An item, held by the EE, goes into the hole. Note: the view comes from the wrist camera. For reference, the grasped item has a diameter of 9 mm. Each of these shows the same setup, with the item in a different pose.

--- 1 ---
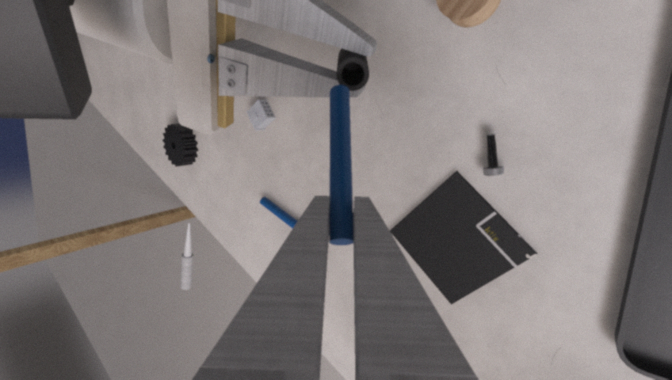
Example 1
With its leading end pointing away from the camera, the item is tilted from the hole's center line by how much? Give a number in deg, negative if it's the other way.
-28
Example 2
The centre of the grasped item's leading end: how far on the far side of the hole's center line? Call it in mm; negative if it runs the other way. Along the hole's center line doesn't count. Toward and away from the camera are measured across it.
4
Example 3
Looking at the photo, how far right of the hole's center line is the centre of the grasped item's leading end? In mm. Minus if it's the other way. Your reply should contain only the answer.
-6
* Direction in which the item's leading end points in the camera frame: [0.00, -0.90, 0.43]
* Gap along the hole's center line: 13 mm

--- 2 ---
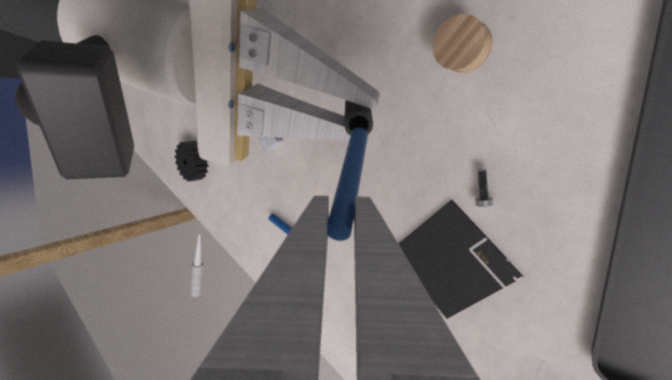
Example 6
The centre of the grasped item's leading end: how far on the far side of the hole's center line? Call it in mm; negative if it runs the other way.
1
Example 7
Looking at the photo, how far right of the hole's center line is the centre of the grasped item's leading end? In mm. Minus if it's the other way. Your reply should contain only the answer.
0
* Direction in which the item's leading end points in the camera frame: [0.16, -0.61, 0.78]
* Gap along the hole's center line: 11 mm

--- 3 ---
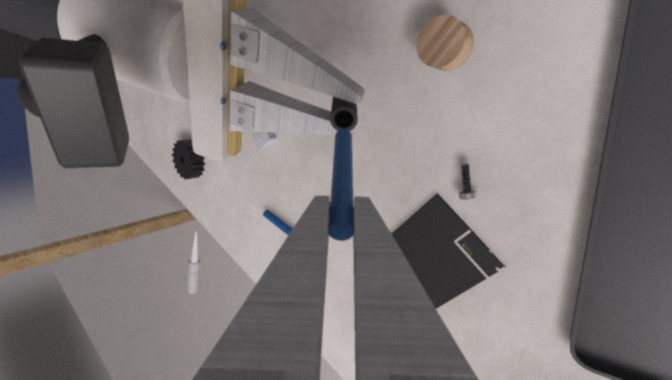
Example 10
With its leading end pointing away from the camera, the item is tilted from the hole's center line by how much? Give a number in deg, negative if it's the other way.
0
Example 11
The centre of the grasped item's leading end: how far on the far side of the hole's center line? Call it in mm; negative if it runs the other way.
0
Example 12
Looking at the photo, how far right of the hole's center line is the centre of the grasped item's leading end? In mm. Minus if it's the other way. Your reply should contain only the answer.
0
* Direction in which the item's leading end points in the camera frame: [0.03, -0.61, 0.80]
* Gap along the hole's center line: 20 mm

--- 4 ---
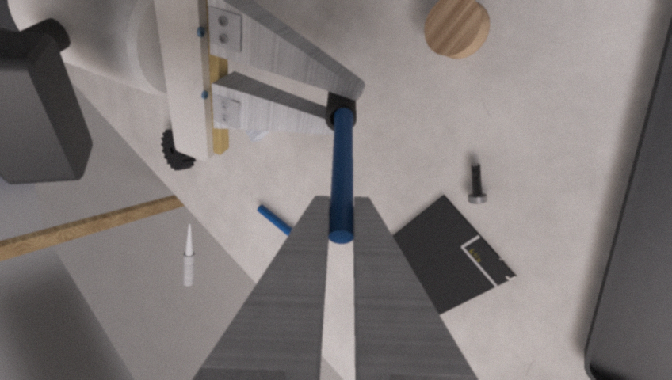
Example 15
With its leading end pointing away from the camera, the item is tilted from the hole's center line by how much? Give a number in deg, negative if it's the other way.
-9
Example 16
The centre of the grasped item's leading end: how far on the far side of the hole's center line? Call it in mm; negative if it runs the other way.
-2
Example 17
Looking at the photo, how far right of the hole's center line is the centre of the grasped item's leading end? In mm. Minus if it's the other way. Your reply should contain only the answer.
1
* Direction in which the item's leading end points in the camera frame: [0.03, -0.76, 0.65]
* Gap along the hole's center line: 1 mm

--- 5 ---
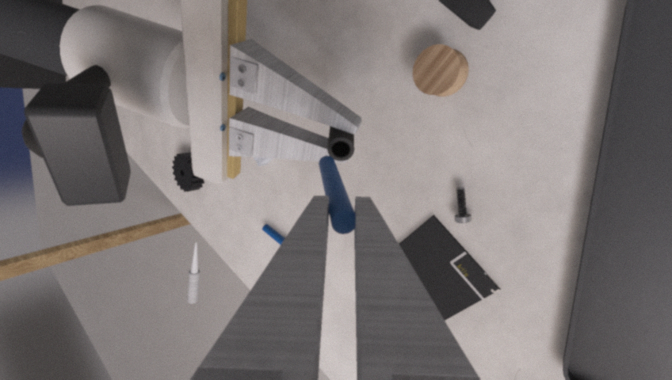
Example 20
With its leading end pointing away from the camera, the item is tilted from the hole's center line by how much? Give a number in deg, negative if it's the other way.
16
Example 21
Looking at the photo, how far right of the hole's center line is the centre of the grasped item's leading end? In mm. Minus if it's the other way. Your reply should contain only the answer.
-7
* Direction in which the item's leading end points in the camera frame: [-0.11, -0.36, 0.92]
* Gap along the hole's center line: 15 mm

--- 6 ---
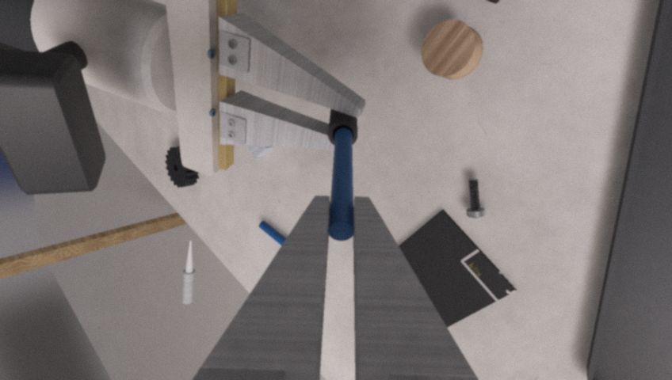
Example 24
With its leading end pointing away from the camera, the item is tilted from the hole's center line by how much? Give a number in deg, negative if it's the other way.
0
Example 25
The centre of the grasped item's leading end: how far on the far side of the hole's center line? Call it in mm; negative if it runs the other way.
0
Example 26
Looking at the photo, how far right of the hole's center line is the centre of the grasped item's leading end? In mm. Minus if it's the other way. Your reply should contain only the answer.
0
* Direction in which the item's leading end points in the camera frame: [0.03, -0.61, 0.79]
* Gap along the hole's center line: 1 mm

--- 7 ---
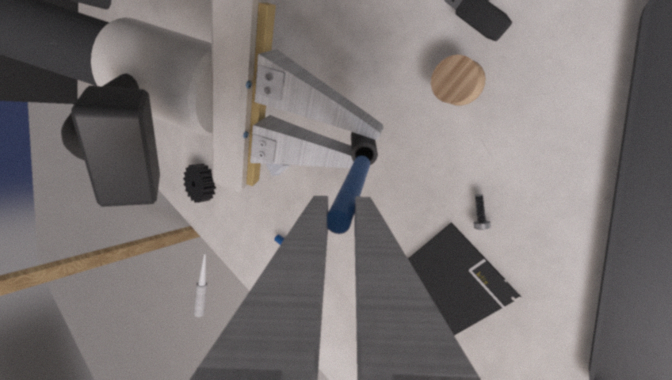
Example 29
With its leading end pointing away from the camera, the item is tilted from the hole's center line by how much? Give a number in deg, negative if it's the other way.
14
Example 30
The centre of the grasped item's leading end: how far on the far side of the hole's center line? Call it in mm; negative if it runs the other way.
-4
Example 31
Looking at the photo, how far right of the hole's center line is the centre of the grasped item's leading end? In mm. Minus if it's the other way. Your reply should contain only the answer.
-2
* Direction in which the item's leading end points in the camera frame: [0.19, -0.36, 0.91]
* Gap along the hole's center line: 17 mm

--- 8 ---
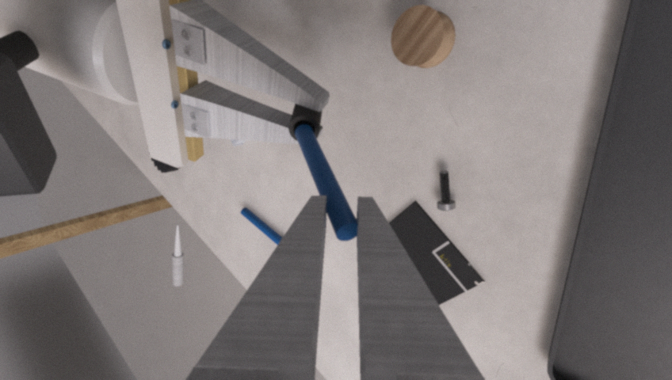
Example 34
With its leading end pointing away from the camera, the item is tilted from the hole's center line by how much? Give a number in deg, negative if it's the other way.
5
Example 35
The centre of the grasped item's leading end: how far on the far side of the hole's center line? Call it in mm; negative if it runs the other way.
1
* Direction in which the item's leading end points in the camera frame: [-0.30, -0.63, 0.72]
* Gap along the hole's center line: 2 mm
